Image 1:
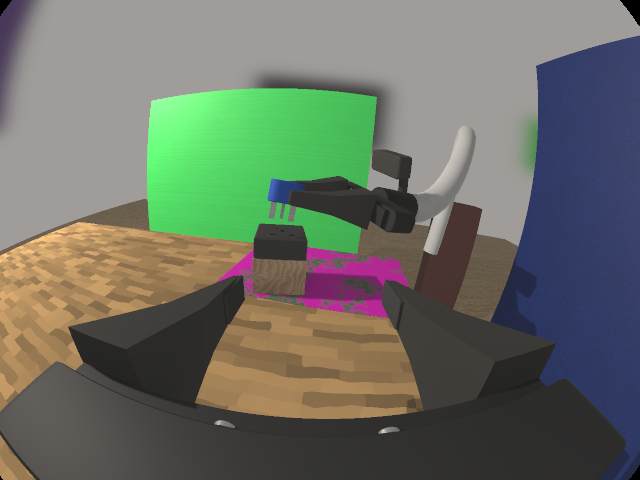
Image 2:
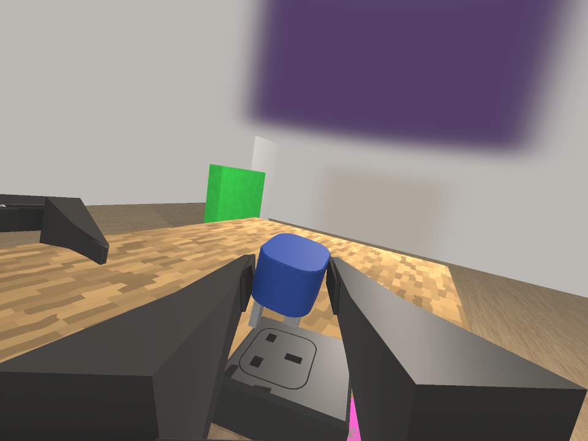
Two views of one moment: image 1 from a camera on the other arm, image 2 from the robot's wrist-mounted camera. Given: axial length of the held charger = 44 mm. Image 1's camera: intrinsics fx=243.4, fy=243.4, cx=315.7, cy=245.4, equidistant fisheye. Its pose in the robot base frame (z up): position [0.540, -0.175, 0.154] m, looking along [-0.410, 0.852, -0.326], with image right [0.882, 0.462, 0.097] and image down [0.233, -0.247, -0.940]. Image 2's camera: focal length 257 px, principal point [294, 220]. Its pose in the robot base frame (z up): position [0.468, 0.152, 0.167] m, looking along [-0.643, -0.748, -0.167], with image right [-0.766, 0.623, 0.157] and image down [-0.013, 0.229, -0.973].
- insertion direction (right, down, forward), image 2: [-0.16, 0.97, 0.17]

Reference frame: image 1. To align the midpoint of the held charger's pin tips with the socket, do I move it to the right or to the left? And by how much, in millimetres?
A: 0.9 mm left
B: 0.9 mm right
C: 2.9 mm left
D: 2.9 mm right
D

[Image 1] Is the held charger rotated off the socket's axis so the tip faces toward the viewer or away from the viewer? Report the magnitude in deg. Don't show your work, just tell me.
toward, 8 degrees

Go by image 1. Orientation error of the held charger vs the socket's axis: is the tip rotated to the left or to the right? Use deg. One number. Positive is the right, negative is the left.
-7

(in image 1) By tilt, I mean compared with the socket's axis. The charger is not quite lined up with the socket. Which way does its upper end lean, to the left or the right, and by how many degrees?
To the right, 7°

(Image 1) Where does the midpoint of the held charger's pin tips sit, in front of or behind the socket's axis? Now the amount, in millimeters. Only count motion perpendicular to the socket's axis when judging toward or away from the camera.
in front, 5.2 mm

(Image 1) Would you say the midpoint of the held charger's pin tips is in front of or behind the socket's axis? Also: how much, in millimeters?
in front, 5.2 mm
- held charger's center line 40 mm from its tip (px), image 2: [296, 256]
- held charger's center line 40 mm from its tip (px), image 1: [287, 185]
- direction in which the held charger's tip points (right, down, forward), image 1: [-0.20, 0.96, 0.18]
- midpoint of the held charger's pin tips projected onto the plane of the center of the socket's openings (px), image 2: [273, 348]
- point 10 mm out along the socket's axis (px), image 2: [283, 337]
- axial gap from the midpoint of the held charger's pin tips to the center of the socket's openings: 17.9 mm
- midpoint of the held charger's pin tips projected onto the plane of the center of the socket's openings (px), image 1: [280, 233]
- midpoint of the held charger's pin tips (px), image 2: [278, 319]
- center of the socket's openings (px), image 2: [280, 354]
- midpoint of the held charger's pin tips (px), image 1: [281, 218]
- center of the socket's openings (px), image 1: [282, 232]
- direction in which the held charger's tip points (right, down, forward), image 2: [-0.25, 0.92, 0.31]
